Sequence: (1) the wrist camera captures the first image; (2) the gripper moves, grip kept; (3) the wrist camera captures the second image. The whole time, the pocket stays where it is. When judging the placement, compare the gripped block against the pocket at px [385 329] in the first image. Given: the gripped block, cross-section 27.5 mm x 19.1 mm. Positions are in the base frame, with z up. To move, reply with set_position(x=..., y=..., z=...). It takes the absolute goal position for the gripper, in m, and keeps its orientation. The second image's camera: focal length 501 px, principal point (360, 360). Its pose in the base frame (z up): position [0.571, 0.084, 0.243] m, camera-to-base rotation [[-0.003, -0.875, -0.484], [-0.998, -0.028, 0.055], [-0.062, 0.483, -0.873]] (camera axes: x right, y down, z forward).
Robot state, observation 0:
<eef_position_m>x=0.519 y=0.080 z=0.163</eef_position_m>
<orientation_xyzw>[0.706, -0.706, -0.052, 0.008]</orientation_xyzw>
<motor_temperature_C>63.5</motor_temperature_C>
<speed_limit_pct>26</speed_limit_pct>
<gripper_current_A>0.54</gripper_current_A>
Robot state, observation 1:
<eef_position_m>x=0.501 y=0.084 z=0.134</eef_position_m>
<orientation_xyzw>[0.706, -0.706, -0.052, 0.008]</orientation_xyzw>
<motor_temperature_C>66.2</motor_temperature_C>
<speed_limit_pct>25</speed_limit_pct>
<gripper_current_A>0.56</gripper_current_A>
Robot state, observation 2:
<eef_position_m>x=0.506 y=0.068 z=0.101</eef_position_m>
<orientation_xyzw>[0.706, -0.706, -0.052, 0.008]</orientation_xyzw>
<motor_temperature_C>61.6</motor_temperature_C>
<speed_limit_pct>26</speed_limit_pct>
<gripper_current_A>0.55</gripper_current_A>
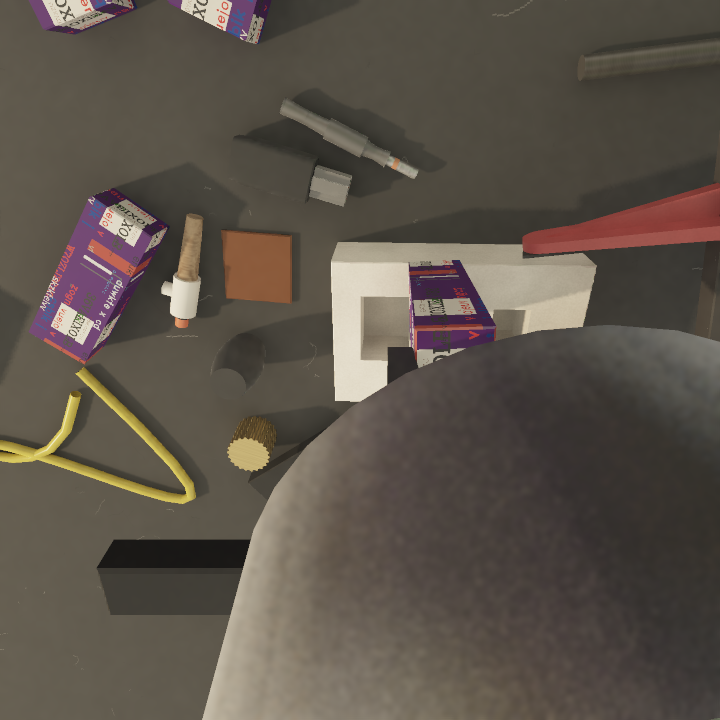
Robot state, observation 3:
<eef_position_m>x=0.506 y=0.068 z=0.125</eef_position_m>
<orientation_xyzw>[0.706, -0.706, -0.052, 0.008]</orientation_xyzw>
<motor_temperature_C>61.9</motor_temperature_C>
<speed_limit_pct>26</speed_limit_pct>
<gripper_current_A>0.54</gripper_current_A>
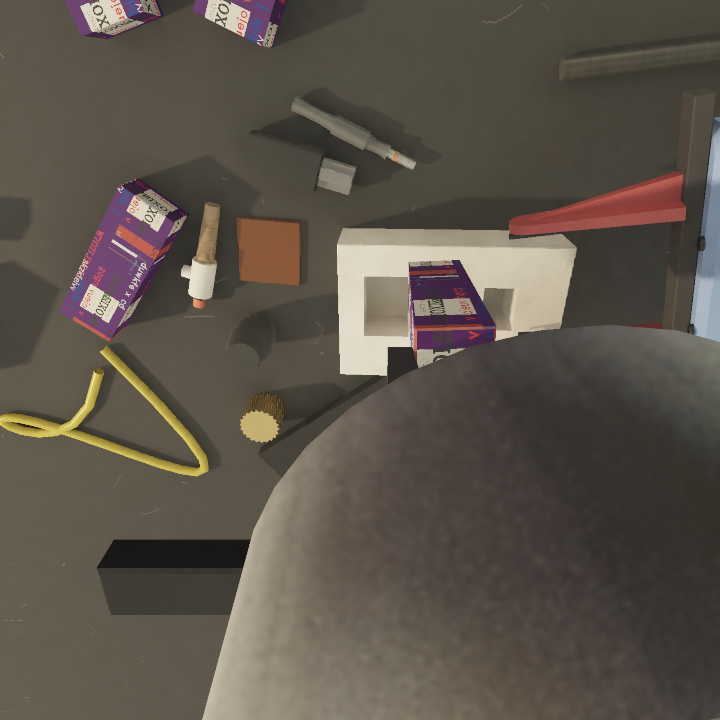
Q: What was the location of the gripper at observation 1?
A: x=0.501 y=0.084 z=0.134
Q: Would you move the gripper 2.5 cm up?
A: set_position(x=0.506, y=0.068, z=0.150)
